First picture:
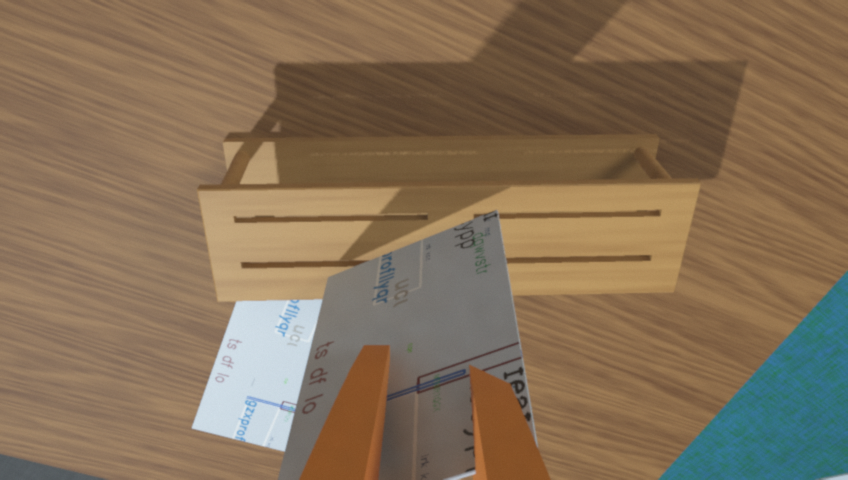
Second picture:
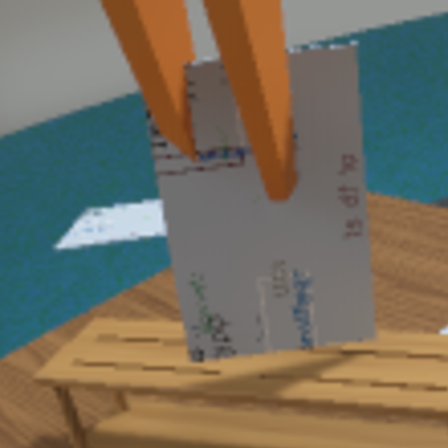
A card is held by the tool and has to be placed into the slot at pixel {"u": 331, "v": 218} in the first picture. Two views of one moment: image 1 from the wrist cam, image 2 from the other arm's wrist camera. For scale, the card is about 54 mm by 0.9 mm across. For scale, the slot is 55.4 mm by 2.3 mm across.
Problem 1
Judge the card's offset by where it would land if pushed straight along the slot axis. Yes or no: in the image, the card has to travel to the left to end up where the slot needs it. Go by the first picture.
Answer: Yes
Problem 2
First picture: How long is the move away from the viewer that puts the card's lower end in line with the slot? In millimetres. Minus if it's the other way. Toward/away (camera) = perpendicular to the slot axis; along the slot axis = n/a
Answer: -5.3
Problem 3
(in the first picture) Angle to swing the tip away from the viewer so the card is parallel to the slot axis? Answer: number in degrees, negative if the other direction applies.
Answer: 0
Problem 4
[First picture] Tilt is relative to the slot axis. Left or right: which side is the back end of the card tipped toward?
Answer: Left
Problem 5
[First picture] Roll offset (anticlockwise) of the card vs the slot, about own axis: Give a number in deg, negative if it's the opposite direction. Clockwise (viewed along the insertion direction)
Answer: 26
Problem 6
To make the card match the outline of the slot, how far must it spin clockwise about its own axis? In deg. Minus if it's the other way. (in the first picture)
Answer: 26
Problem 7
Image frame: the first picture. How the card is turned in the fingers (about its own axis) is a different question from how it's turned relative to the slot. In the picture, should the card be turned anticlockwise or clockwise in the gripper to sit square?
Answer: clockwise
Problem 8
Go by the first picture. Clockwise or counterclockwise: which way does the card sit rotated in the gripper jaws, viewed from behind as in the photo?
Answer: Counterclockwise
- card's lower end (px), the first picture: [410, 245]
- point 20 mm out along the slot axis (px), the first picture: [326, 254]
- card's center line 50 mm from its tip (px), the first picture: [403, 361]
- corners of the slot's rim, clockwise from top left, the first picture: [233, 216], [427, 213], [427, 220], [234, 223]
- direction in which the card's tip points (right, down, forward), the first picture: [0.02, -0.51, 0.86]
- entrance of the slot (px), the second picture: [350, 382]
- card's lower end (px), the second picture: [283, 350]
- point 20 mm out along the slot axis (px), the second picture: [340, 318]
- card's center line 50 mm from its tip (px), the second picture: [262, 188]
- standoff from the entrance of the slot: 4.6 mm
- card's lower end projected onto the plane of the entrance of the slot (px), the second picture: [286, 364]
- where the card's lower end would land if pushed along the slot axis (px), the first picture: [409, 237]
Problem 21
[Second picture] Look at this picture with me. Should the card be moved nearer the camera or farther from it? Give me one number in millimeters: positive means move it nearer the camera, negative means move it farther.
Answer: +16.2 mm
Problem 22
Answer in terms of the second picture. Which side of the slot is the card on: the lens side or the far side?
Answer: the far side
